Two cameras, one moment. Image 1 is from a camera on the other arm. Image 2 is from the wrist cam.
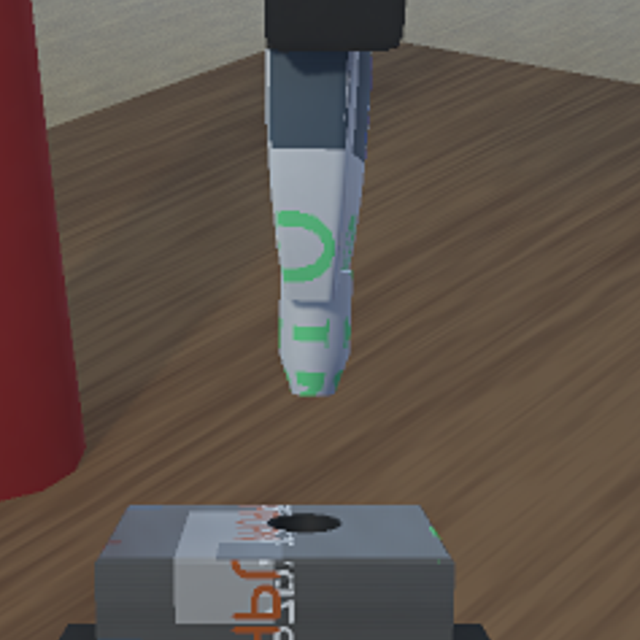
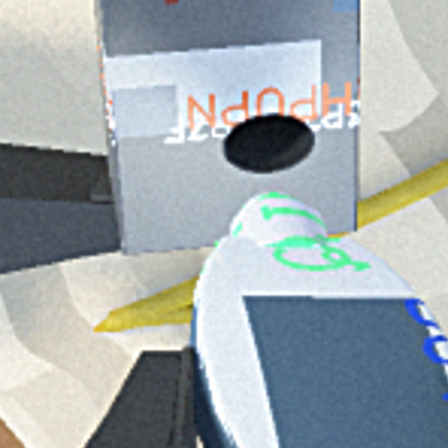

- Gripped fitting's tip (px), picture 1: (313, 392)
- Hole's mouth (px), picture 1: (304, 522)
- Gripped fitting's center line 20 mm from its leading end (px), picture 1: (318, 204)
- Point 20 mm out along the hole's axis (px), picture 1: (305, 346)
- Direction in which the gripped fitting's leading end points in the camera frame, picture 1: [-0.02, 0.96, 0.28]
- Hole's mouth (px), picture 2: (268, 143)
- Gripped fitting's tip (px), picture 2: (272, 209)
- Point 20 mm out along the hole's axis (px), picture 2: (295, 222)
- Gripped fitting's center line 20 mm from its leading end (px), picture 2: (299, 301)
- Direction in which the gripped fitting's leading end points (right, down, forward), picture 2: [-0.18, -0.61, 0.77]
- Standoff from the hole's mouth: 15.1 mm
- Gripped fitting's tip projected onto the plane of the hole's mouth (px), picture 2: (253, 150)
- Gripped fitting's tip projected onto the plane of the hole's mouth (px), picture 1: (312, 526)
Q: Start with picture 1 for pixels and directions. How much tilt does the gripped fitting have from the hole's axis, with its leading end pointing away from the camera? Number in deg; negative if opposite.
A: 0.3
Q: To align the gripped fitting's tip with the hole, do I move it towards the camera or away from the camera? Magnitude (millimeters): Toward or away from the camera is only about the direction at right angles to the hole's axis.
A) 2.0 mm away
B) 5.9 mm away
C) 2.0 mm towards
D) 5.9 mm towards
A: A
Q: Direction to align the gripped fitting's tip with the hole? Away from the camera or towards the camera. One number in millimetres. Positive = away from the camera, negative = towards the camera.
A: 2.0
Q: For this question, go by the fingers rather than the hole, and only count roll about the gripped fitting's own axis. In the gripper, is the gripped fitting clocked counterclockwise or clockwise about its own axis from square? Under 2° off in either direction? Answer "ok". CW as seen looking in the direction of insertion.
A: Clockwise
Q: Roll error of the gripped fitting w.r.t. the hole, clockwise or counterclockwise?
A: Clockwise
